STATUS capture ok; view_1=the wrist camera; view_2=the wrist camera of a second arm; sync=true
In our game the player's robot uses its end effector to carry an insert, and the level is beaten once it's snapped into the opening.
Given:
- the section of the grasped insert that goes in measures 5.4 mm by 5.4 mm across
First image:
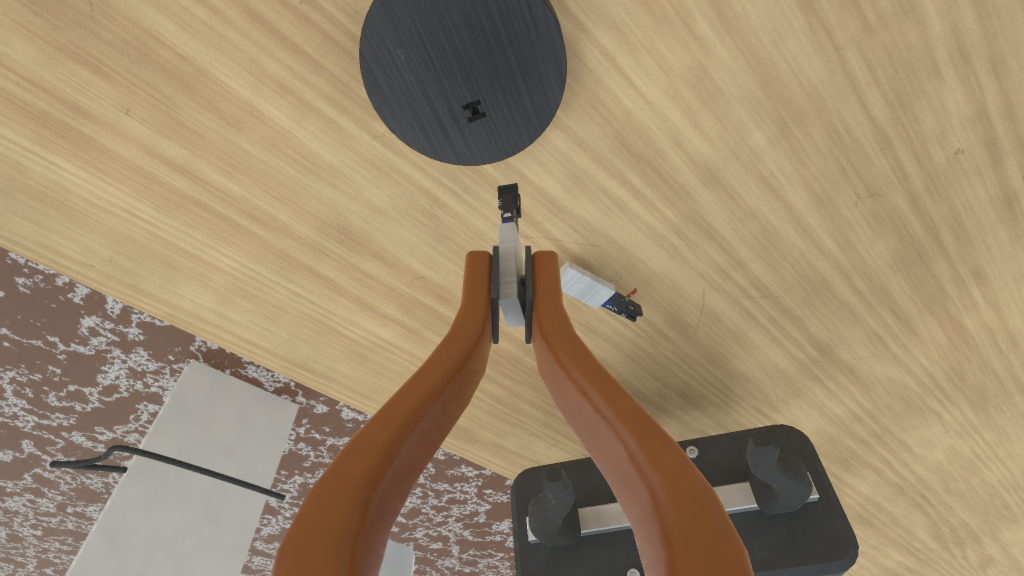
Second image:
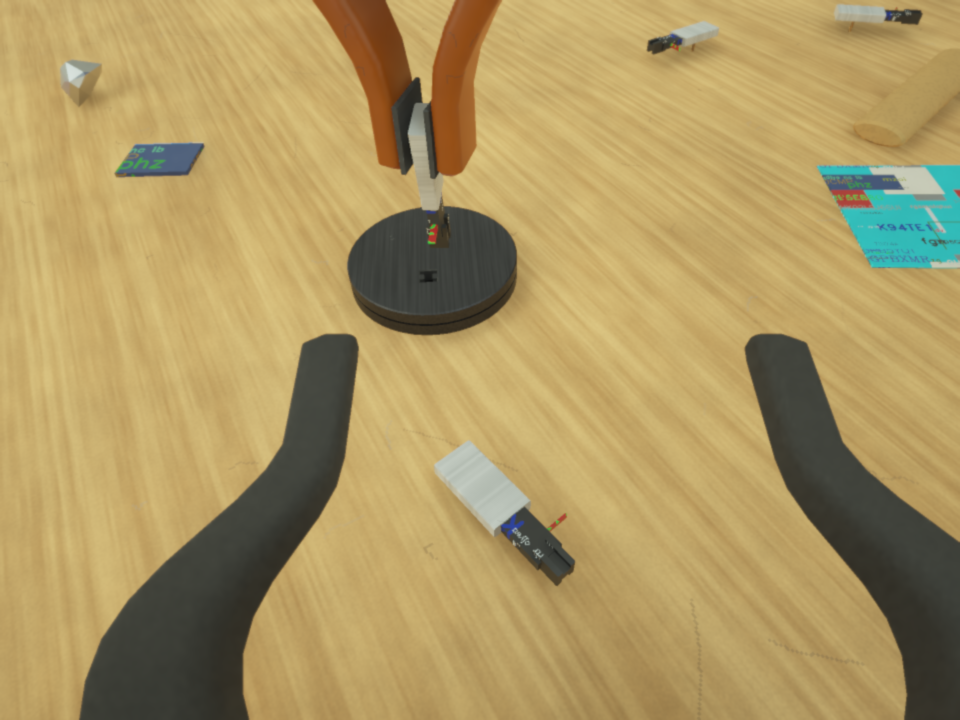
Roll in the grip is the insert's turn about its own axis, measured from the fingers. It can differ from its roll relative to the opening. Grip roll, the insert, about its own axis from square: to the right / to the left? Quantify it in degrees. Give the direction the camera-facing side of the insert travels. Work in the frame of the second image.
right, 11°
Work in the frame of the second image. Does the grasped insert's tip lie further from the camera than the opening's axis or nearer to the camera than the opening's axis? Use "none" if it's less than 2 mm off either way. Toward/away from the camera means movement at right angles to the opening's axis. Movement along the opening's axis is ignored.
nearer
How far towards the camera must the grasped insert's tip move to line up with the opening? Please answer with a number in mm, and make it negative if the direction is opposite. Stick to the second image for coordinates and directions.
-14.8
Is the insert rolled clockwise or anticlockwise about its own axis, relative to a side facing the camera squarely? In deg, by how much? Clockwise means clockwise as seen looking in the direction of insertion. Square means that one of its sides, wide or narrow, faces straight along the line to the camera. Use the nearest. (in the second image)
clockwise, 14°
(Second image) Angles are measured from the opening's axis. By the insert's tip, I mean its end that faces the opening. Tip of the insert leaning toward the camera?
No
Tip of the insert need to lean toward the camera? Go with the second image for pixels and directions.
Yes
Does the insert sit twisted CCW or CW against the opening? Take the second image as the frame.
It sits twisted 10° CW.
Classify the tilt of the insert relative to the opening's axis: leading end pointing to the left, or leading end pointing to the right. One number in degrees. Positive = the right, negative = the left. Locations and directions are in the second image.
3
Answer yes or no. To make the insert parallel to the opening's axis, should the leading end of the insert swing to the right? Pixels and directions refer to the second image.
no
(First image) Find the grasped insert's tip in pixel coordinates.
(509, 191)
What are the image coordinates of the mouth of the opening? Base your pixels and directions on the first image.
(474, 111)
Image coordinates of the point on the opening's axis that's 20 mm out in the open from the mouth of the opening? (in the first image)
(470, 144)
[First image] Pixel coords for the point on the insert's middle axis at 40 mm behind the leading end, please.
(512, 310)
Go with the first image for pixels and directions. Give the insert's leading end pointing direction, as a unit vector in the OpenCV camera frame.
[-0.02, -0.80, 0.60]
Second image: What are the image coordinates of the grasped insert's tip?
(440, 241)
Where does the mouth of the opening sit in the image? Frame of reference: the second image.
(428, 275)
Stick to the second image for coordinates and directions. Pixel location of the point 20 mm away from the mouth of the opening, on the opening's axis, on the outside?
(422, 226)
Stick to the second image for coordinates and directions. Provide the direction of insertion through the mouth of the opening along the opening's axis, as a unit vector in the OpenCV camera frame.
[0.04, 0.66, 0.75]
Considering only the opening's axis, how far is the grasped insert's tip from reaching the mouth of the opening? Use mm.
24.9 mm
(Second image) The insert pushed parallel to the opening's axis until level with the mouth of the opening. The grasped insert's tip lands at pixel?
(447, 304)
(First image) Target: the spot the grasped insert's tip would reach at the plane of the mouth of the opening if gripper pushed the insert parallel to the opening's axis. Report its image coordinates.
(509, 147)
